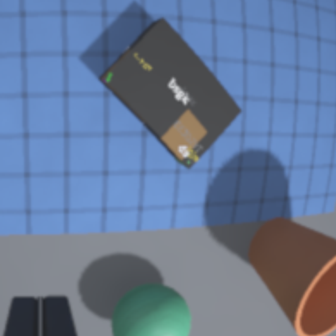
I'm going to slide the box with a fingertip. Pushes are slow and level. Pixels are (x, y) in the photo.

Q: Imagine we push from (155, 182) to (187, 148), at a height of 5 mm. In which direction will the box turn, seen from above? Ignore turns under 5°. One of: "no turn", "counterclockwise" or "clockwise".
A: counterclockwise
